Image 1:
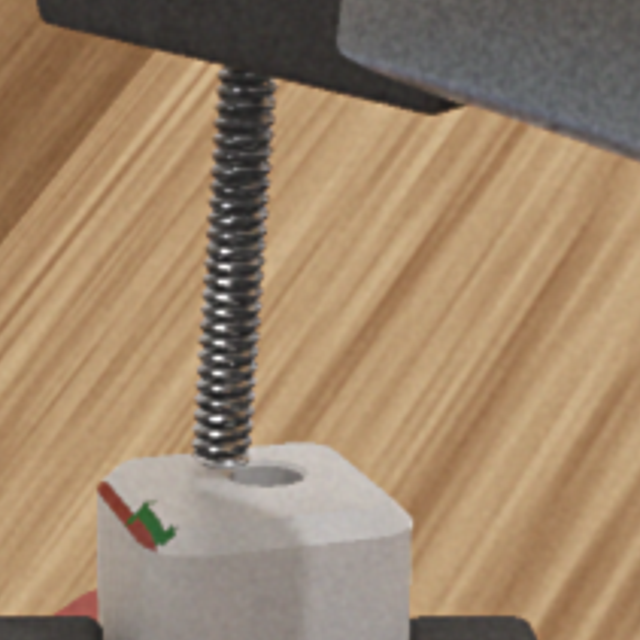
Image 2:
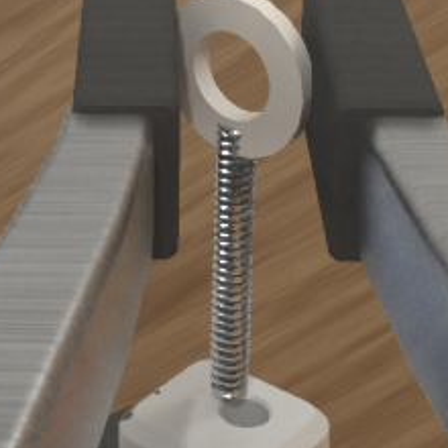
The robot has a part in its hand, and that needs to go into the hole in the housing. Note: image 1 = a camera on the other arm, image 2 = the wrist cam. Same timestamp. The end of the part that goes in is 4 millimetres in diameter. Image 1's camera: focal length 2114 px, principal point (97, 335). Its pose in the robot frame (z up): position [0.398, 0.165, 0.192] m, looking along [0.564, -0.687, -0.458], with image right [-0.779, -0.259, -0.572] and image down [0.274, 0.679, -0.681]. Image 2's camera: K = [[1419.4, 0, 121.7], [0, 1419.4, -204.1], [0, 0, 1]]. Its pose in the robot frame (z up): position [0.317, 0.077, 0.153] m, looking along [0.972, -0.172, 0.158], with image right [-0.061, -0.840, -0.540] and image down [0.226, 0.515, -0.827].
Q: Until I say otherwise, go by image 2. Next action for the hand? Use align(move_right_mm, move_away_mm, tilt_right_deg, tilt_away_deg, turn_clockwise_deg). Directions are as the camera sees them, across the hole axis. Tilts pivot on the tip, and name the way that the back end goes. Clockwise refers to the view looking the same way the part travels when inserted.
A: align(1.7, -2.4, -1, 4, 0)
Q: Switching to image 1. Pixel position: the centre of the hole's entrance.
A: (265, 472)
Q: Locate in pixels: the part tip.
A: (220, 459)
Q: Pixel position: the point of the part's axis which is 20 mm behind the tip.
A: (242, 156)
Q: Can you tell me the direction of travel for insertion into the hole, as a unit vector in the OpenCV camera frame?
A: [0.01, 0.97, 0.26]
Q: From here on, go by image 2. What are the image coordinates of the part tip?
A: (228, 388)
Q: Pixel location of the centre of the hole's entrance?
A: (245, 410)
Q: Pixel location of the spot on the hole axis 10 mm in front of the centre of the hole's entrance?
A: (246, 320)
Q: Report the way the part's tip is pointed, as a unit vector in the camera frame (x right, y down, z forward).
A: [-0.01, 0.97, 0.25]
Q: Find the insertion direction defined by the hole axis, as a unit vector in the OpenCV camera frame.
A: [0.00, 0.98, 0.18]
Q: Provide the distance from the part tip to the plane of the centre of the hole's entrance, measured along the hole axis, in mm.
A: 0.9 mm
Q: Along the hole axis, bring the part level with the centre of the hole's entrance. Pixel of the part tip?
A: (228, 395)
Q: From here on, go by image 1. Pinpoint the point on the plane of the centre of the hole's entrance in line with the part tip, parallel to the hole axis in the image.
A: (220, 472)
